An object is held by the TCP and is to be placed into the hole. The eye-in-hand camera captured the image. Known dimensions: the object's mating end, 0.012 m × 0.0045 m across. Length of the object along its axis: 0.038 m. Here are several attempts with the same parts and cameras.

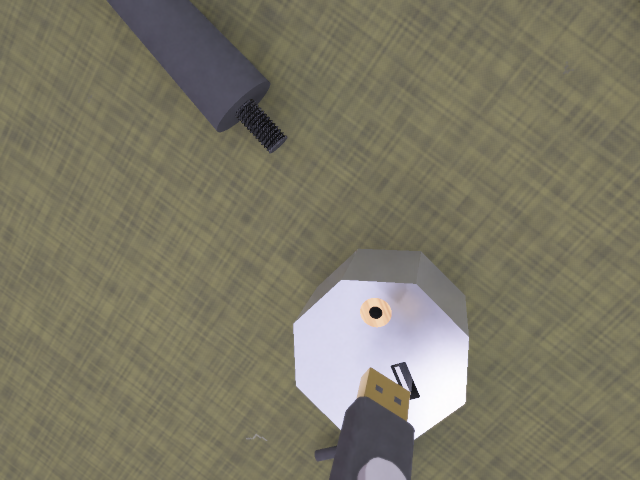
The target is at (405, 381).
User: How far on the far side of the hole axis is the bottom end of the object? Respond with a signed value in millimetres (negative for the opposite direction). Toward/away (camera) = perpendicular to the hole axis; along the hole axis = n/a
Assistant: -11.8
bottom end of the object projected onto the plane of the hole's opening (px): (394, 342)

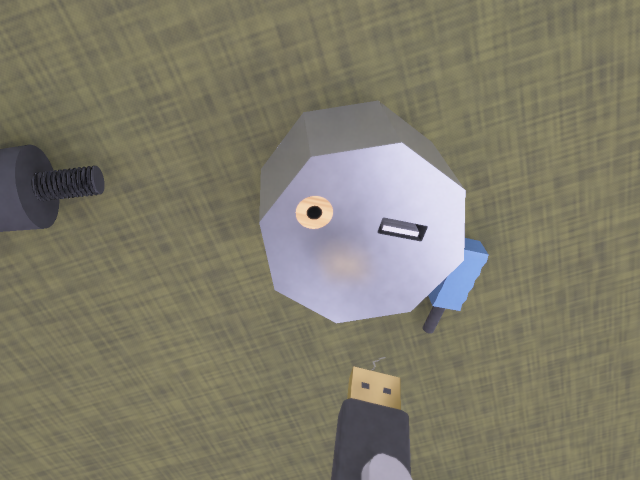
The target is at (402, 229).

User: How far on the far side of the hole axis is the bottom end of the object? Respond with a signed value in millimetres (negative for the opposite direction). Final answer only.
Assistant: +25.9
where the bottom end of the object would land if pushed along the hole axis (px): (362, 321)

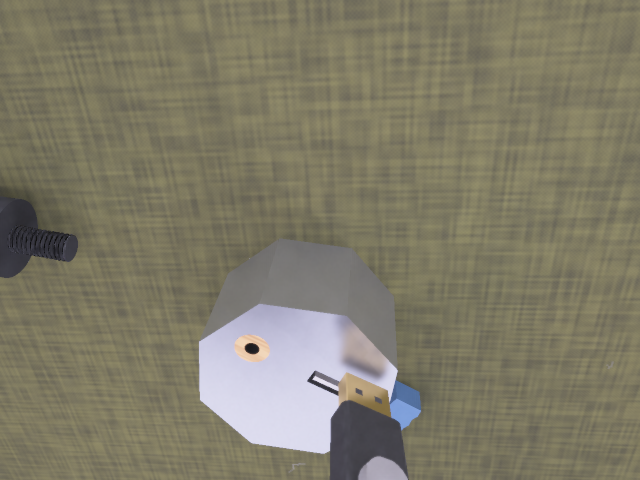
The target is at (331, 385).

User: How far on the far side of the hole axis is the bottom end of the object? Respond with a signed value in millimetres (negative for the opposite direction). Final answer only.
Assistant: -3.6
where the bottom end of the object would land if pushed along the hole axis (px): (363, 377)

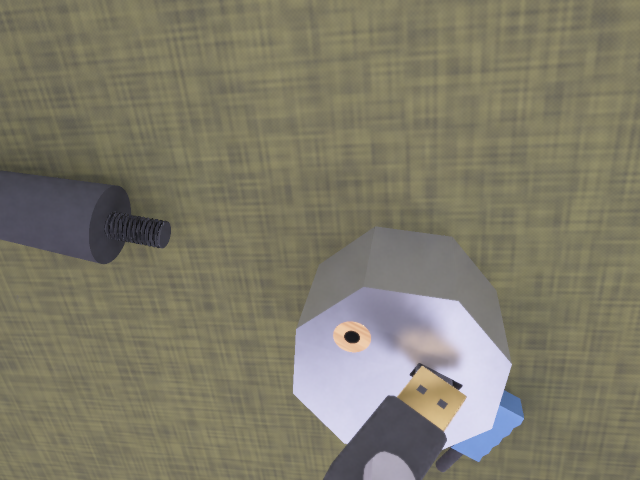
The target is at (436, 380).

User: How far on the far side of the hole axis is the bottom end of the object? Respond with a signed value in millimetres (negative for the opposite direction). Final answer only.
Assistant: -2.2
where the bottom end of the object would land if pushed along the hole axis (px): (441, 373)

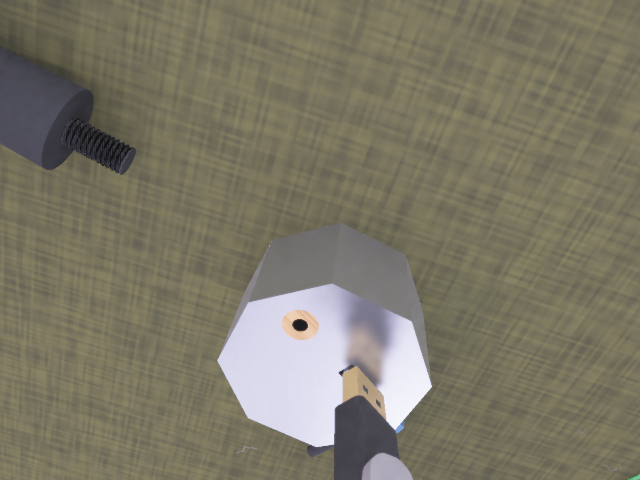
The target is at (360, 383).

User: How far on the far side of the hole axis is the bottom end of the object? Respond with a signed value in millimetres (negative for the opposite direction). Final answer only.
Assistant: -1.4
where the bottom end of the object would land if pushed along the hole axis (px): (363, 379)

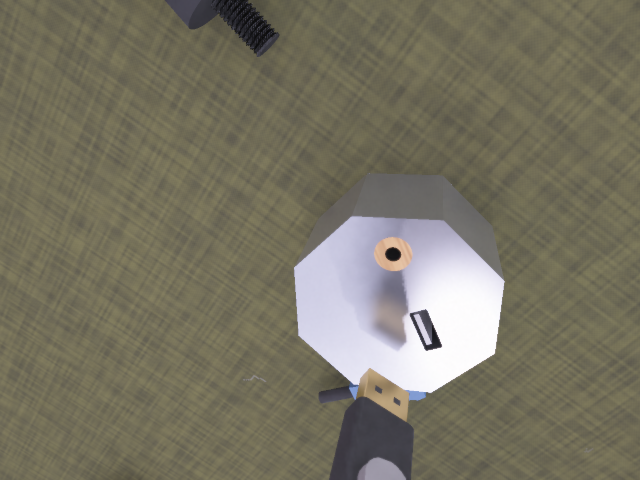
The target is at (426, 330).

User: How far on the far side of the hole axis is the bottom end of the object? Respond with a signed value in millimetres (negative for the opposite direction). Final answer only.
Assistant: +10.4
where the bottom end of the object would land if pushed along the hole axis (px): (388, 358)

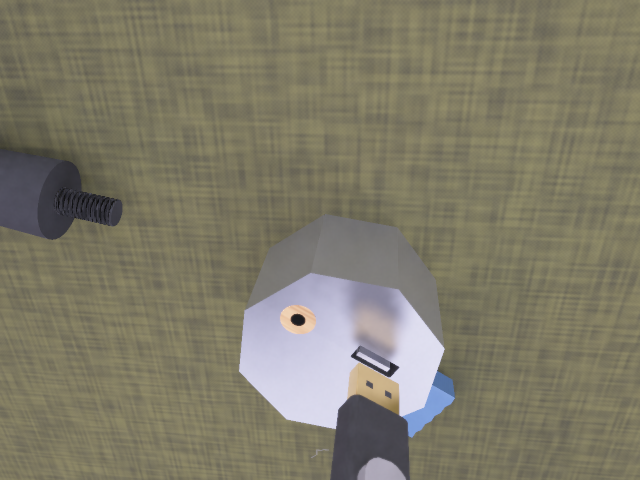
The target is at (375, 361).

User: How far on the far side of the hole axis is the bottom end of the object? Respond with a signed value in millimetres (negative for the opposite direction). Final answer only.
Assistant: 0.0
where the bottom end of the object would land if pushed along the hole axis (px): (375, 361)

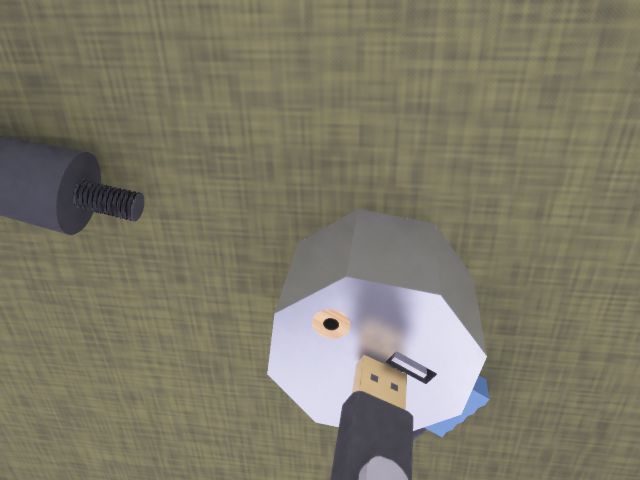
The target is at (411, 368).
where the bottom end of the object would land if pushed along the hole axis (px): (381, 366)
